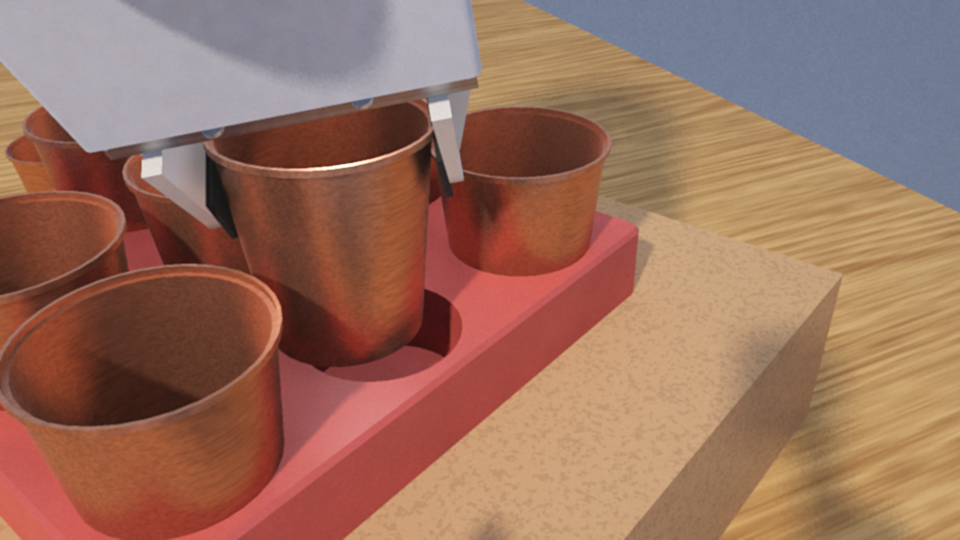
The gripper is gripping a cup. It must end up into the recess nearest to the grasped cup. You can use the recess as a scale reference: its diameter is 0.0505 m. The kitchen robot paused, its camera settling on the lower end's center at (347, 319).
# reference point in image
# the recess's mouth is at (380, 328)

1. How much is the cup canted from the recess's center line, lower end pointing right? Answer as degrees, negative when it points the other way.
0

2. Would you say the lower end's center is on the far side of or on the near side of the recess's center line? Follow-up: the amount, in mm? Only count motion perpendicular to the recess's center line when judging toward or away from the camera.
2.9 mm to the far side

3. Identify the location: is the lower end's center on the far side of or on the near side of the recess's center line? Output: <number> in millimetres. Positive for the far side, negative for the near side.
+2.9

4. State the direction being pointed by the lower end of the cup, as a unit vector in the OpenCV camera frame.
[0.02, 0.85, 0.53]

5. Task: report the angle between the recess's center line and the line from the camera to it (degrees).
54

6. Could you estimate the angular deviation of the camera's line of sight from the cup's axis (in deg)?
55

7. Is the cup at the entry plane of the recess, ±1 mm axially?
No

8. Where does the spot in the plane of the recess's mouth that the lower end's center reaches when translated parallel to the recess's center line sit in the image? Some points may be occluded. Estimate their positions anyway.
(348, 327)

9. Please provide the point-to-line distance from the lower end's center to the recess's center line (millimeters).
10.1
